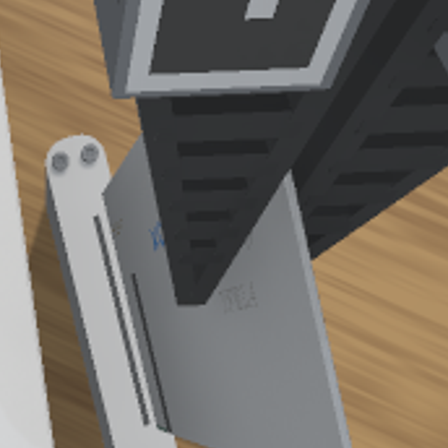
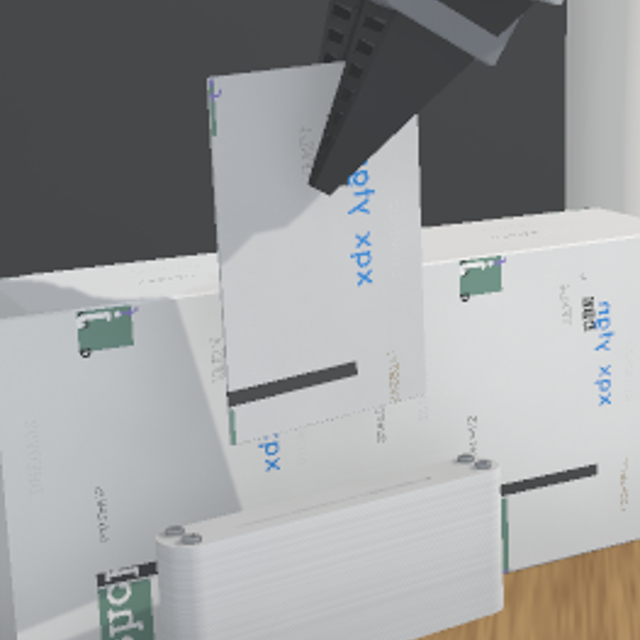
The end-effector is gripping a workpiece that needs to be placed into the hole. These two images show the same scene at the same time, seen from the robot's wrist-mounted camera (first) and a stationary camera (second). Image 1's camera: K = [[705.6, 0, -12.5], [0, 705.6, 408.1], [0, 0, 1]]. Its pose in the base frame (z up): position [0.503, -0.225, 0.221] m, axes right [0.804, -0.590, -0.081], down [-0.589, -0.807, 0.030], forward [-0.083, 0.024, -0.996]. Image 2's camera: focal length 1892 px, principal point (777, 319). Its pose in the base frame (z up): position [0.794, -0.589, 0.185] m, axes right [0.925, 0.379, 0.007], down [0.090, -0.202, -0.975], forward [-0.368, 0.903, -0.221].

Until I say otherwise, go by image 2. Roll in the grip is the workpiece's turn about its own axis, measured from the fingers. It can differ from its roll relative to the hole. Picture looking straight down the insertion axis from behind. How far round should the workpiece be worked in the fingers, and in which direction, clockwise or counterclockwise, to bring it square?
11° clockwise

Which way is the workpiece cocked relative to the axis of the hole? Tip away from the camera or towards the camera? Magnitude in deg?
Away, 5°

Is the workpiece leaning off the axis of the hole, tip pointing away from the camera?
Yes

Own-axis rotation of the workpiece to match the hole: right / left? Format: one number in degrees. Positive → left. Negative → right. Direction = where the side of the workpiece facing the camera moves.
0

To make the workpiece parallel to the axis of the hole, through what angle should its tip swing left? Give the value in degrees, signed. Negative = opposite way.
0
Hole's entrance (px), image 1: (121, 320)
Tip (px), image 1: (131, 312)
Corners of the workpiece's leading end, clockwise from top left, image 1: (103, 199), (107, 198), (159, 422), (155, 423)
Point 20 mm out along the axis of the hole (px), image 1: (131, 312)
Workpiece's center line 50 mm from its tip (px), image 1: (198, 285)
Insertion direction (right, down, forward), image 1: [0.08, -0.03, 1.00]
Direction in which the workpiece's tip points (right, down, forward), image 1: [0.00, -0.06, 1.00]
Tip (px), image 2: (331, 418)
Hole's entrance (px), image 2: (336, 501)
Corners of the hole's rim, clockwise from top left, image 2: (235, 525), (424, 478), (428, 479), (239, 527)
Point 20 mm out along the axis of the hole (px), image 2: (332, 422)
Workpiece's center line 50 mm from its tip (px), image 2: (322, 218)
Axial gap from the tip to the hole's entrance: 21.0 mm
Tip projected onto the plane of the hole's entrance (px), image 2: (335, 501)
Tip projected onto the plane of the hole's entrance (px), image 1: (121, 320)

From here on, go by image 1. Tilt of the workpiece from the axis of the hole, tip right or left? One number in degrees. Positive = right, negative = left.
-5

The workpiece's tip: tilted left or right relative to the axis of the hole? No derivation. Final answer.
Left
